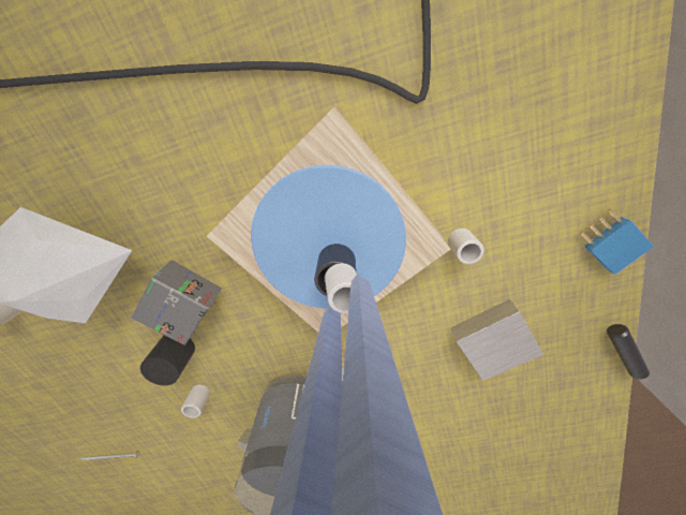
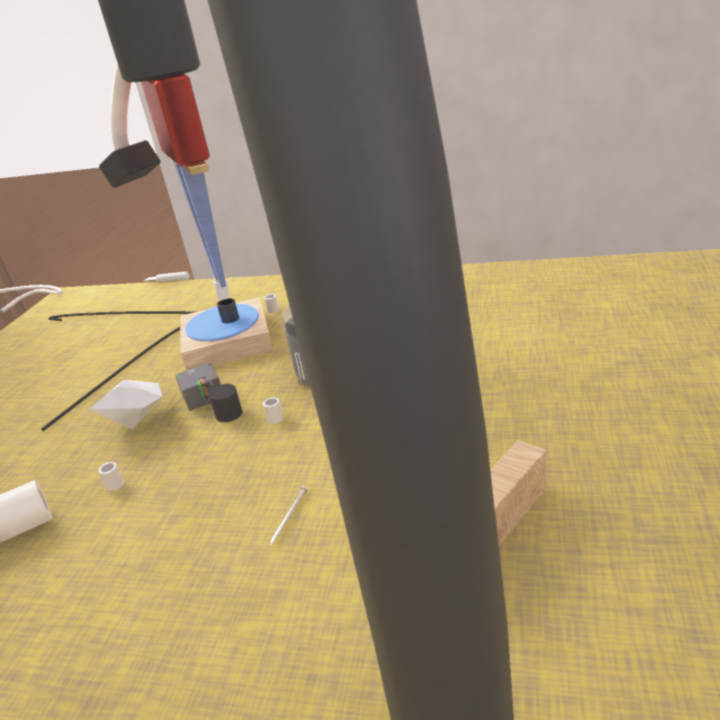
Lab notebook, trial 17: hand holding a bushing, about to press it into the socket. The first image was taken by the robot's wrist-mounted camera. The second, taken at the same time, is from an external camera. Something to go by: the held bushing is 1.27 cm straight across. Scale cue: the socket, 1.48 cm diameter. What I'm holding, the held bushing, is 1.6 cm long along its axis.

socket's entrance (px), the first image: [335, 280]
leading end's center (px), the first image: [340, 277]
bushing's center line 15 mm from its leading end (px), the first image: [345, 297]
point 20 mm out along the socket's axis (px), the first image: [332, 309]
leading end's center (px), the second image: [223, 297]
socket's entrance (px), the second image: [225, 302]
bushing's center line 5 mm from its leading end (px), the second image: [222, 292]
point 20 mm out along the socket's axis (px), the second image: [220, 282]
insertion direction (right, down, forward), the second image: [0.15, 0.85, 0.51]
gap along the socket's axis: 0.0034 m
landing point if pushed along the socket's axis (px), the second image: [224, 300]
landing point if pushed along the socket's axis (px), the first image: [341, 273]
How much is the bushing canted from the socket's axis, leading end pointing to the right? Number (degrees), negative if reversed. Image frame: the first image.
-8
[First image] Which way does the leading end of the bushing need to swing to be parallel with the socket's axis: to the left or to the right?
right
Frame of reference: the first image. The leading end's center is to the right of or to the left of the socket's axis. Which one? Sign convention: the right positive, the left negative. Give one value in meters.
0.0023
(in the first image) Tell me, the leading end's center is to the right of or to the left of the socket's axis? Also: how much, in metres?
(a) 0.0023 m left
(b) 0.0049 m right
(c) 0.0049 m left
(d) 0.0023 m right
d
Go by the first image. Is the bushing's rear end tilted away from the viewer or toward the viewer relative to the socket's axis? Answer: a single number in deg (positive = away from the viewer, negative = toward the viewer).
-3
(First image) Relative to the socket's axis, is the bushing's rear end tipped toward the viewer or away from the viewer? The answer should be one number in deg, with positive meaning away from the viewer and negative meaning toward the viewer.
-3
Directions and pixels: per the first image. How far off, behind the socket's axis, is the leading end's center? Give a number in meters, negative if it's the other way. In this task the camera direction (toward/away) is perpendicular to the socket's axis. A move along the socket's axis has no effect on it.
-0.0035
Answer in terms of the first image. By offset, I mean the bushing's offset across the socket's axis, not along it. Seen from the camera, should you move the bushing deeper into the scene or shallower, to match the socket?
Deeper
